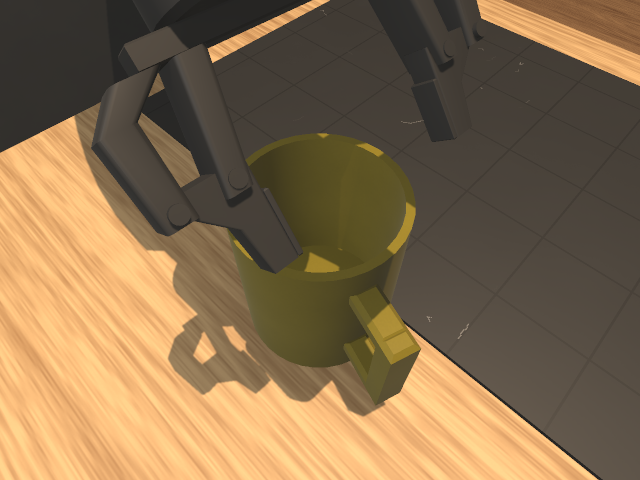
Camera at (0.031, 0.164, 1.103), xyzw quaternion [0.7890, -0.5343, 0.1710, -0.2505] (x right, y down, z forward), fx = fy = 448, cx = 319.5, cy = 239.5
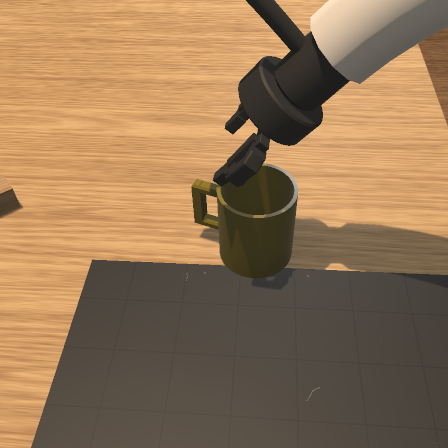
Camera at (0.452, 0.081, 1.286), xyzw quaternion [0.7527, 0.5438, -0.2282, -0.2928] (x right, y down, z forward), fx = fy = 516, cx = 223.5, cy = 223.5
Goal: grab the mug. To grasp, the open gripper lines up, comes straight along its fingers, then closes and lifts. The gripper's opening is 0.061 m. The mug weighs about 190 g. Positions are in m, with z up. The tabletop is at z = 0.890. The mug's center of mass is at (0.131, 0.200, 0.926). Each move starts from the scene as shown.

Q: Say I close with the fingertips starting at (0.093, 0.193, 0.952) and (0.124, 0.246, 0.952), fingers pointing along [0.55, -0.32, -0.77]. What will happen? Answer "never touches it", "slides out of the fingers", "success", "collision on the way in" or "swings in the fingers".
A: slides out of the fingers

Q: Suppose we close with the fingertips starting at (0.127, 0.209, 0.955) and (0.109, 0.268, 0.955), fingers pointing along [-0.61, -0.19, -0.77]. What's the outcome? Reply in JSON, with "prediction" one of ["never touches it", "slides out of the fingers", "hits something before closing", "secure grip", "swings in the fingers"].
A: {"prediction": "secure grip"}

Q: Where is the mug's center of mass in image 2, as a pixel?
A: (250, 223)

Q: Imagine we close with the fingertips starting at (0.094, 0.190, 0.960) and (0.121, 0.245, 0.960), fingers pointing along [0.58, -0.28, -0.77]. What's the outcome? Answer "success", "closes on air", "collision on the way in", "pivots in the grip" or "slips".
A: slips

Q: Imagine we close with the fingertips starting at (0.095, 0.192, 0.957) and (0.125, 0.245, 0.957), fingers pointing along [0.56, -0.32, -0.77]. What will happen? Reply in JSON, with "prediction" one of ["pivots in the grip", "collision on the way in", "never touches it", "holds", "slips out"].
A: {"prediction": "slips out"}

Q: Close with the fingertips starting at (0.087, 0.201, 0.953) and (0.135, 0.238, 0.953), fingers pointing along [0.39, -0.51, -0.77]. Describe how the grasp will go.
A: A finger hits the mug on the way in.

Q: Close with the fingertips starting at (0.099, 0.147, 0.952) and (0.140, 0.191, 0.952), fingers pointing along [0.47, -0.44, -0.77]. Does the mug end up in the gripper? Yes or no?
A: Yes

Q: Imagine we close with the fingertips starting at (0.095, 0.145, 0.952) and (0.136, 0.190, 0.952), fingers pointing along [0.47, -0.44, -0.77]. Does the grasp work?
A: Yes.

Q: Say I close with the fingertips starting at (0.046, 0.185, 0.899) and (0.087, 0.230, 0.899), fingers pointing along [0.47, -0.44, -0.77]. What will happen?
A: The fingers miss it, and close on air.

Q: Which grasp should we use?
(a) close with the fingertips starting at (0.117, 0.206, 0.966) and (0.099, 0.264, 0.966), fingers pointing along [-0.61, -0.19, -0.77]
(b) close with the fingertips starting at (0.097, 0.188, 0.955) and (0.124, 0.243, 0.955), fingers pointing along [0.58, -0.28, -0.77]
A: (a)
